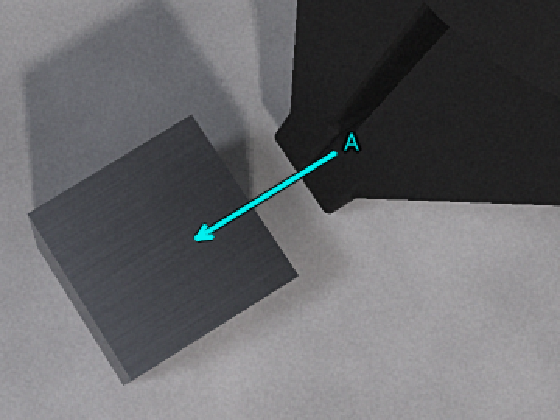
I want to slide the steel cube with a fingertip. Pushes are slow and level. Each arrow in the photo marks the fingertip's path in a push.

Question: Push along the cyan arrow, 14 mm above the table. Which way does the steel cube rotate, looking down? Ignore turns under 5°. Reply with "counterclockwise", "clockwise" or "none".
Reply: none
